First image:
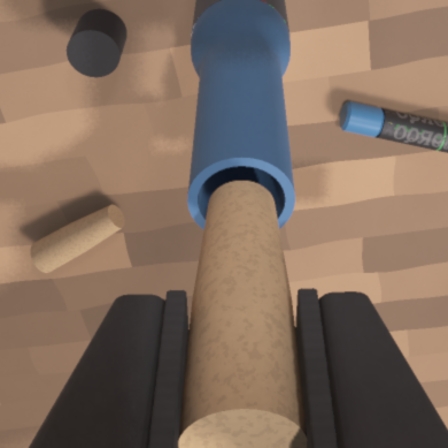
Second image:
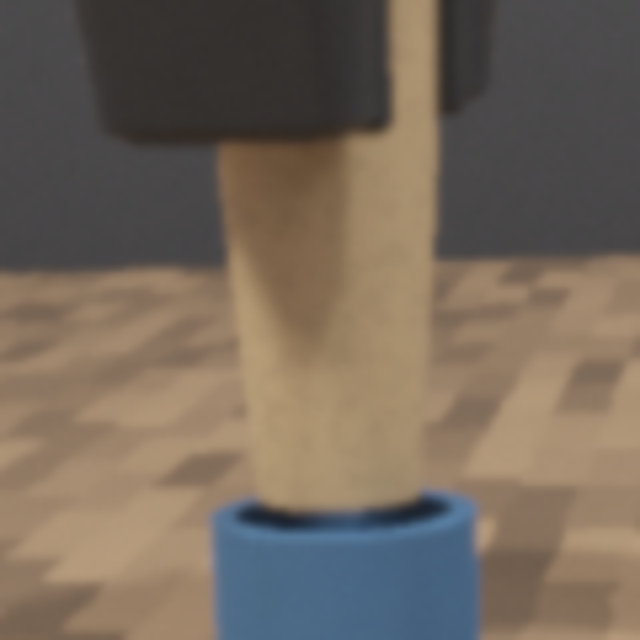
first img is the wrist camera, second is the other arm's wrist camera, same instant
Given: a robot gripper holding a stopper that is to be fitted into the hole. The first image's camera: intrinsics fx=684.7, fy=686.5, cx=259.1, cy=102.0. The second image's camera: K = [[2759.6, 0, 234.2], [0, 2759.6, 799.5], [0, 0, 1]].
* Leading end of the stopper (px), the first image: (241, 206)
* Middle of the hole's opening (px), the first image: (241, 201)
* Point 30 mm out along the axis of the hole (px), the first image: (242, 382)
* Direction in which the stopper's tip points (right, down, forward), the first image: [-0.03, -0.52, 0.85]
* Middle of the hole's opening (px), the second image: (343, 511)
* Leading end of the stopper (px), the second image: (340, 493)
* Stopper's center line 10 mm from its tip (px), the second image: (333, 320)
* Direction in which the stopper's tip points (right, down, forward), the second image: [0.05, 0.95, 0.29]
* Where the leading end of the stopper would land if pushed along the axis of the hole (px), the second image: (340, 511)
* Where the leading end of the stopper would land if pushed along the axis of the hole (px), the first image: (241, 202)
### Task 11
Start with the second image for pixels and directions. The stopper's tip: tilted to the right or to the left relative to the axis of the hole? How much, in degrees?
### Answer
0.0°
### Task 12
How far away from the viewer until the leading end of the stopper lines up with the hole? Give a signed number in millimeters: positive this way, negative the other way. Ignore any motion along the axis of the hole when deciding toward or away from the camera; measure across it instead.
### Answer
0.0
